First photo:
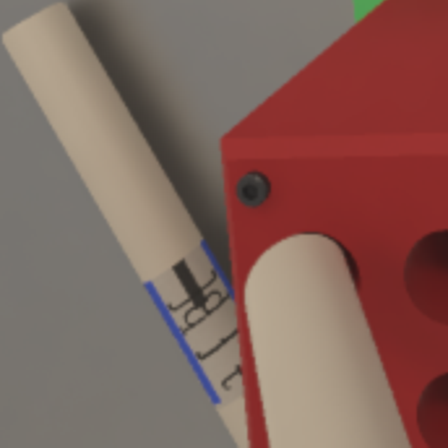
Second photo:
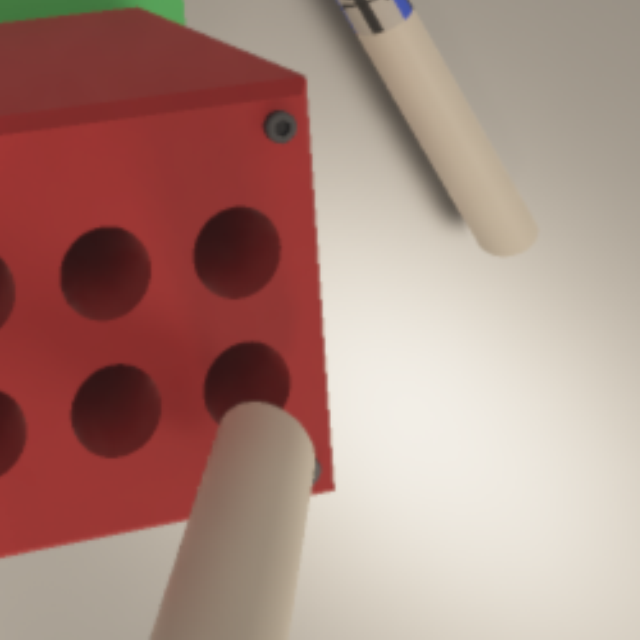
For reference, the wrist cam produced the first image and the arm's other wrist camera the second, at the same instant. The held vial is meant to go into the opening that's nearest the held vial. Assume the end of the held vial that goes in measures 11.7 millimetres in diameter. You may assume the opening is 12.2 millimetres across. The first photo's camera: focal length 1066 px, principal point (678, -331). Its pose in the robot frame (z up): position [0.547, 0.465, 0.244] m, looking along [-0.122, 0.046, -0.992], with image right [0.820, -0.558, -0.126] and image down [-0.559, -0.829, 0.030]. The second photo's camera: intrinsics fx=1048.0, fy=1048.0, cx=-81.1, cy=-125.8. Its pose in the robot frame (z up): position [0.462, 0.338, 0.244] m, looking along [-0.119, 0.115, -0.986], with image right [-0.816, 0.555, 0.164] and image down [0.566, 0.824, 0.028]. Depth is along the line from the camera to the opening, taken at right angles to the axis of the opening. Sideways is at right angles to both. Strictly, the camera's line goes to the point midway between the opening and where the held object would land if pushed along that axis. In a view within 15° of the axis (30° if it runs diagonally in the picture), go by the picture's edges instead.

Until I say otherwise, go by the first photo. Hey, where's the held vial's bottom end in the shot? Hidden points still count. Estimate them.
(295, 278)

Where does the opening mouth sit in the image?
(314, 279)

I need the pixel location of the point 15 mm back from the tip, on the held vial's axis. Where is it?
(314, 352)

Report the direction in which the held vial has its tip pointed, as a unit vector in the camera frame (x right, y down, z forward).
[-0.46, -0.02, 0.89]

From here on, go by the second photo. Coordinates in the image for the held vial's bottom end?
(266, 445)

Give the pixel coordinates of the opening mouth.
(247, 387)

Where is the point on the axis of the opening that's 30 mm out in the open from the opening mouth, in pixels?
(385, 536)

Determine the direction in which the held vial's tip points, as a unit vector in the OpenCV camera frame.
[0.42, -0.03, 0.91]

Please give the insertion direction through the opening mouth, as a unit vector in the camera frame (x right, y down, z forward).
[-0.16, -0.03, 0.99]

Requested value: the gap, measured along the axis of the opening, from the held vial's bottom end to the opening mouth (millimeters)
6.4

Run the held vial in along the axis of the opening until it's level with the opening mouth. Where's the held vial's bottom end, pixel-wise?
(242, 417)

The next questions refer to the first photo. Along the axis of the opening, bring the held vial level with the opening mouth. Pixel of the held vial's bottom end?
(319, 248)

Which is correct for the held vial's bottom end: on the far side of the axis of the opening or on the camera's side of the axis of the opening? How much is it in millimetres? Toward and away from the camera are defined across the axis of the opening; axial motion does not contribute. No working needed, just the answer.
3.5 mm to the camera's side

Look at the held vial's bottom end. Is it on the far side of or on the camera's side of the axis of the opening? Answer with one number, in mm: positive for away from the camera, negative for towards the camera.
-3.5

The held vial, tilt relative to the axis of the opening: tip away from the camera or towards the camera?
away

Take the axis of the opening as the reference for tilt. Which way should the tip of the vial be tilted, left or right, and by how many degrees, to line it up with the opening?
Right, 26.2 degrees

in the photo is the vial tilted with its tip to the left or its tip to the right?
left
